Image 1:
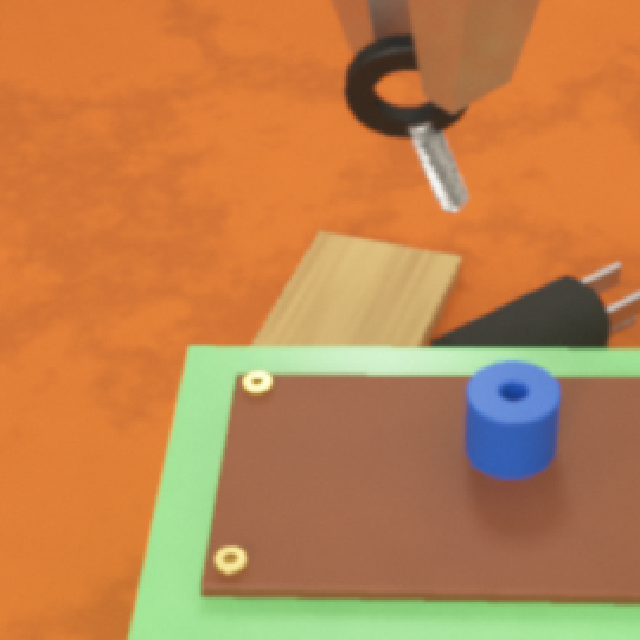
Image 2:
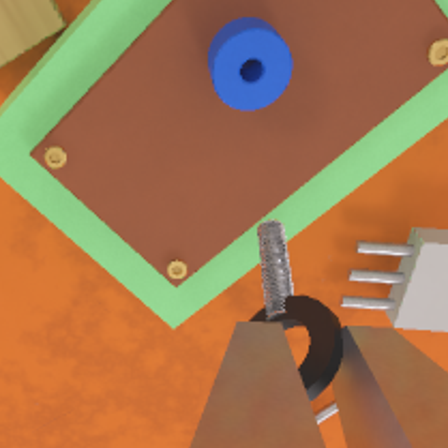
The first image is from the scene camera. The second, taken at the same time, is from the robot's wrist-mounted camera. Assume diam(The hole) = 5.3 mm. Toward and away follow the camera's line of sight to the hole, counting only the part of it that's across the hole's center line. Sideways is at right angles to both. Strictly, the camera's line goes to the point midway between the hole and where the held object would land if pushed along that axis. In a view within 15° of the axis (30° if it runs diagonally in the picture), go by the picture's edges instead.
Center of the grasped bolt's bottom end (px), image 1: (454, 200)
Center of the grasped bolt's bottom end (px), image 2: (270, 228)
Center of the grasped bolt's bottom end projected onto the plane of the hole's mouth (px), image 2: (240, 137)
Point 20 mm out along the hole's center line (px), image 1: (517, 310)
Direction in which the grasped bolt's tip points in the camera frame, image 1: [0.31, 0.44, 0.84]

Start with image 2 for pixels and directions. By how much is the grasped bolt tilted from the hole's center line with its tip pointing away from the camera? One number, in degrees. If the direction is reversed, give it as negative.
-20

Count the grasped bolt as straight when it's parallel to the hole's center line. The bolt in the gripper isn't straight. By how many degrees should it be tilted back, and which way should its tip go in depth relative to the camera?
20°, tip away from the camera
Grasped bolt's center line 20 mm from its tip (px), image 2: (281, 317)
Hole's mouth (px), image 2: (251, 71)

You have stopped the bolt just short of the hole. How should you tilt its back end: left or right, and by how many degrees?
Right, 9°

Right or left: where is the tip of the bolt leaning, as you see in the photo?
right
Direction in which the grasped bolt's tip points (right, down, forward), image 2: [0.06, -0.82, 0.57]
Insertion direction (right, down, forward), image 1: [0.04, 0.68, 0.74]
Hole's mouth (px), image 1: (513, 390)
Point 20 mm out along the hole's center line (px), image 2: (263, 93)
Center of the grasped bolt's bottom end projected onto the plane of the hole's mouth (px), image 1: (451, 426)

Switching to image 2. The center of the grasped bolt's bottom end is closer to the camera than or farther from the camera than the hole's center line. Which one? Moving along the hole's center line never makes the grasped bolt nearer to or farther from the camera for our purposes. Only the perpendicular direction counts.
Farther

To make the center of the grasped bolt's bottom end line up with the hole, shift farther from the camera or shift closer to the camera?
Closer
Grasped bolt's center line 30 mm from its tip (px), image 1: (402, 74)

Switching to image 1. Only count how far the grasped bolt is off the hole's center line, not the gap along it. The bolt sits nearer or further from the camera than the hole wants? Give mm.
Nearer, 10.6 mm.
